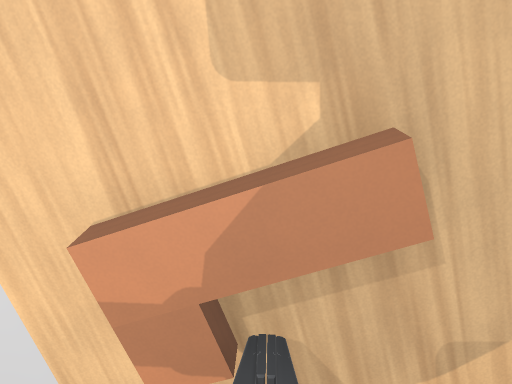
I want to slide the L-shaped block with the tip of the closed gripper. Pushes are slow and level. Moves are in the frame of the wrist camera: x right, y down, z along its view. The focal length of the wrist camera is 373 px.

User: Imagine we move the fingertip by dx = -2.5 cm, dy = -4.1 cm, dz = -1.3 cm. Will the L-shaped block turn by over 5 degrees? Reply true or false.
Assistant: true

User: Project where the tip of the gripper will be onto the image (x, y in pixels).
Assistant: (165, 199)

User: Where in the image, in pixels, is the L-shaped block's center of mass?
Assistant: (229, 258)
